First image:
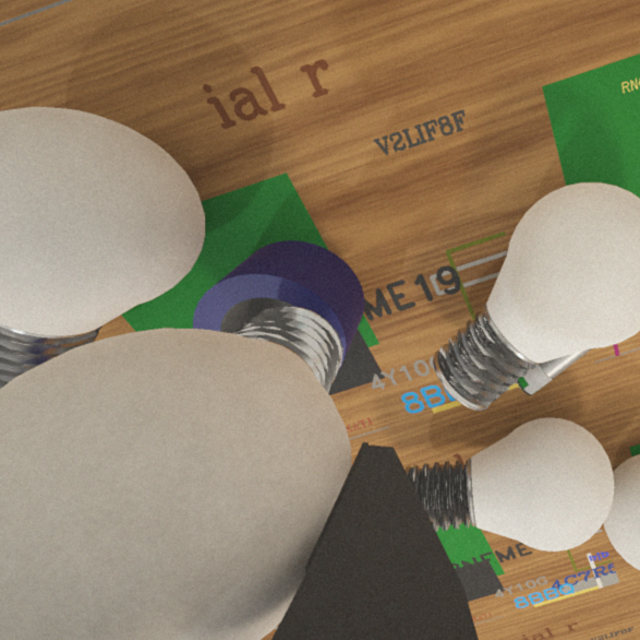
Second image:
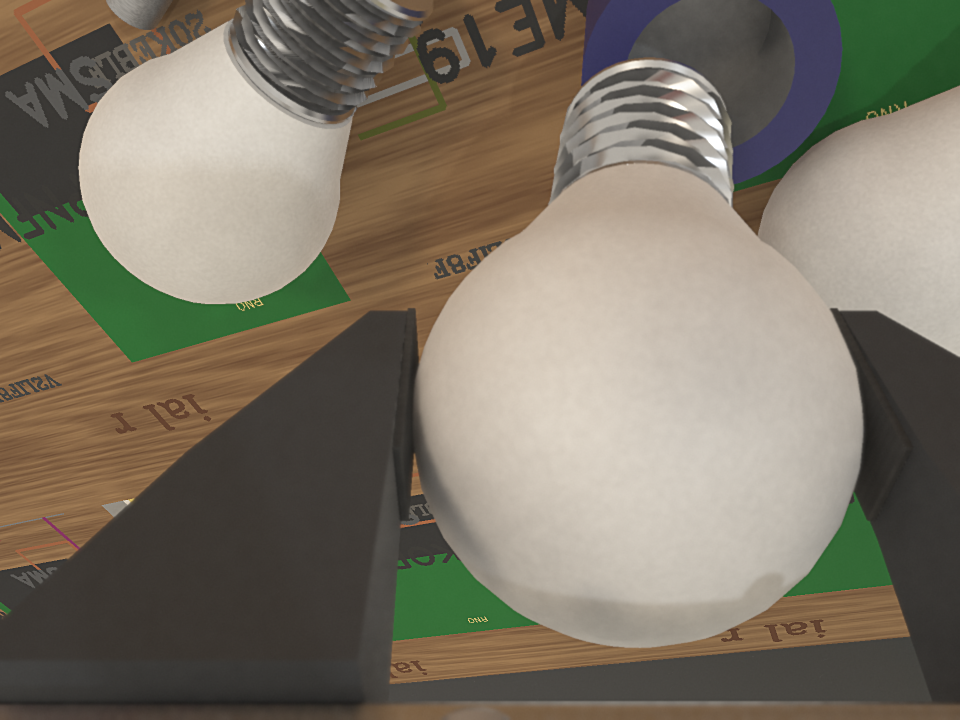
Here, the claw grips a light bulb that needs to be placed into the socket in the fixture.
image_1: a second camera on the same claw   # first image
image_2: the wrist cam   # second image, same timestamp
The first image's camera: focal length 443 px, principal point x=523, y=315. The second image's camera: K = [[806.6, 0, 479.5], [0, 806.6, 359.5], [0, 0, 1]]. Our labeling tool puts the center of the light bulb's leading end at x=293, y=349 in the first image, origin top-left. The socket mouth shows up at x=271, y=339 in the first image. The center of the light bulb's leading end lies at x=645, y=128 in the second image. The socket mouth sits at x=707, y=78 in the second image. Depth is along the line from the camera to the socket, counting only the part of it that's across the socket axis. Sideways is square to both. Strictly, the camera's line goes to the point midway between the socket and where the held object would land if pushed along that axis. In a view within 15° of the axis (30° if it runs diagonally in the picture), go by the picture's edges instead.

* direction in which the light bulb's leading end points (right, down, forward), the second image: [0.16, -0.77, 0.61]
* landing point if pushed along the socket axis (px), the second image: x=643, y=98
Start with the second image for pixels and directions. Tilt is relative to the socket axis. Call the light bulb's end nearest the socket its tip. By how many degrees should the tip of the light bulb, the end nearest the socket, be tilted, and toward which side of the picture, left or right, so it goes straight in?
5° to the left
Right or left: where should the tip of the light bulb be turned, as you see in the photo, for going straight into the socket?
left
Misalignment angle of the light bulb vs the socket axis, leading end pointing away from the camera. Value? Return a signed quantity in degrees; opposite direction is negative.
-9
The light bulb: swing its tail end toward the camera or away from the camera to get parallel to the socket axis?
toward
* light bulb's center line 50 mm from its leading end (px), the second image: x=628, y=378
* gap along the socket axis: 11.2 mm
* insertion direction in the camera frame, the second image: [0.12, -0.66, 0.75]
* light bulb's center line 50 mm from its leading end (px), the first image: x=197, y=467
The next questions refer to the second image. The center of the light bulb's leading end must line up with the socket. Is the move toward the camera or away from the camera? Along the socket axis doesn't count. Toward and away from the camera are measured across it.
toward
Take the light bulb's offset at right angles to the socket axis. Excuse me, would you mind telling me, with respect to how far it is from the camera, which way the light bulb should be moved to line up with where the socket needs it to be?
Nearer the camera
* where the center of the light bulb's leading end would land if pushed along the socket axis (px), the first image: x=306, y=329
